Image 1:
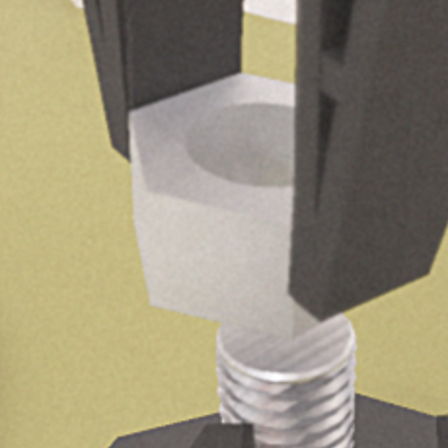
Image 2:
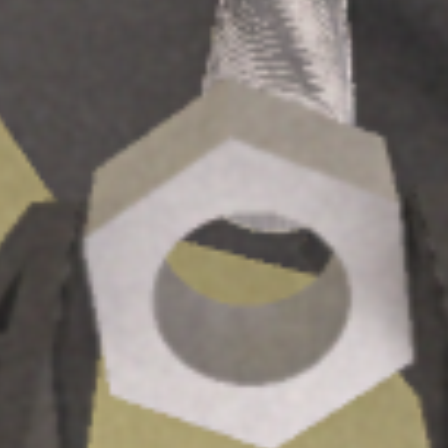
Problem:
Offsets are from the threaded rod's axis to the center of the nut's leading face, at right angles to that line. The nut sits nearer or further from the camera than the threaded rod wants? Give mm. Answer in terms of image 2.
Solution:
Further, 1 mm.
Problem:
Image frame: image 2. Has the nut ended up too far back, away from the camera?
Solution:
Yes
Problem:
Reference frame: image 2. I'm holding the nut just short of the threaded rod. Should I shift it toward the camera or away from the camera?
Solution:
I should shift it toward the camera.
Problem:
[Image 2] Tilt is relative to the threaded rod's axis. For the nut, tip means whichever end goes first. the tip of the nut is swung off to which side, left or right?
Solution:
left
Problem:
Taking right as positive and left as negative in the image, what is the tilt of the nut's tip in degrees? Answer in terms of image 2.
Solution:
-3°
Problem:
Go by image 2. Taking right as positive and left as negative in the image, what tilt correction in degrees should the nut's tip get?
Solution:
3°
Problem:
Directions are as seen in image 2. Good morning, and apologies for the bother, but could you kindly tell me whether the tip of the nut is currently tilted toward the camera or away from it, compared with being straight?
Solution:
Away
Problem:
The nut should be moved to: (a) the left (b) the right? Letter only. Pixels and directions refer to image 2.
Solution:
b
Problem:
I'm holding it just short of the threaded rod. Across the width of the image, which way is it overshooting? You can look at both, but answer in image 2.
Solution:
To the left.
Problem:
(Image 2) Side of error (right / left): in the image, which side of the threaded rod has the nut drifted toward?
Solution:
Left
